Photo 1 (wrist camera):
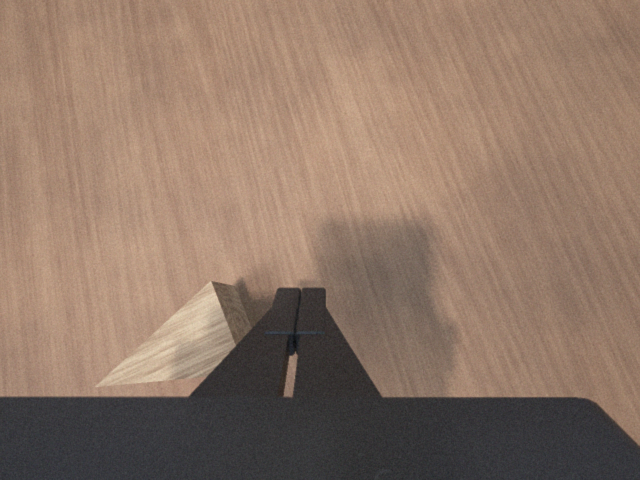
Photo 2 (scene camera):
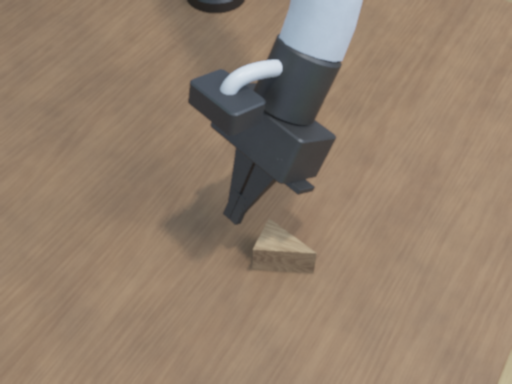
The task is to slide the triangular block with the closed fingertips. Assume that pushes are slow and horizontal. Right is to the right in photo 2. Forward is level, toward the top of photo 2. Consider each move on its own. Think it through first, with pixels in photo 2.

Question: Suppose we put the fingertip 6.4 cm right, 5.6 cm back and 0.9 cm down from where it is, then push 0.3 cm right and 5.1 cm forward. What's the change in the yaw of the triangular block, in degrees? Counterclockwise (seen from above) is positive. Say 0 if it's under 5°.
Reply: Center of mass: (278, 250)
Path: (297, 272) to (298, 228)
Looking along the push, its line passes 1.9 cm right of the center of mass.
Pushing on the right turns it counterclockwise.
Answer: 68

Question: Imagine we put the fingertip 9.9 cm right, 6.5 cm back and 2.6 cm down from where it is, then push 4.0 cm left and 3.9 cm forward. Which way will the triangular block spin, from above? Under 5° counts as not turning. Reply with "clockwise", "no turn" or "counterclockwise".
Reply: Center of mass: (278, 250)
Path: (332, 289) to (290, 255)
Looking along the push, its line passes 0.6 cm right of the center of mass.
Pushing on the right turns it counterclockwise.
Answer: counterclockwise

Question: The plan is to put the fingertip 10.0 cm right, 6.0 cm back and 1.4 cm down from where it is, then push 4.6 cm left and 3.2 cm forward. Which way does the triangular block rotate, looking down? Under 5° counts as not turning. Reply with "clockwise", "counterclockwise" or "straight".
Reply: Center of mass: (278, 250)
Path: (333, 277) to (285, 249)
The line of the push goes through the center of mass.
The fingertip meets that side 59° from head-on, so it slides along it, and the force ends up right of the center of mass.
That turns it counterclockwise.
Answer: counterclockwise
